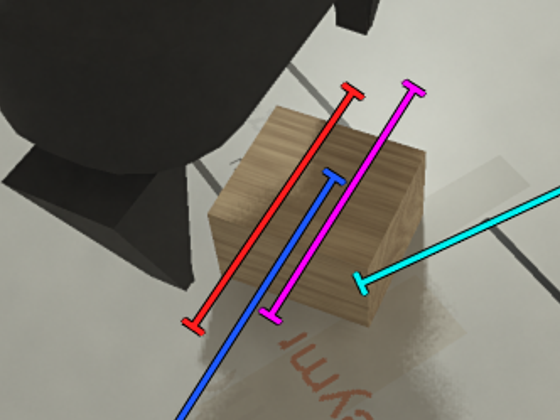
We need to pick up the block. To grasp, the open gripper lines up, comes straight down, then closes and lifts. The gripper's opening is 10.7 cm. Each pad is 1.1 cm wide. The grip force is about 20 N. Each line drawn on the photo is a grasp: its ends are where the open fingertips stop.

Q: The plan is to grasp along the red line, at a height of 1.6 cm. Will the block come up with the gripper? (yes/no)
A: yes
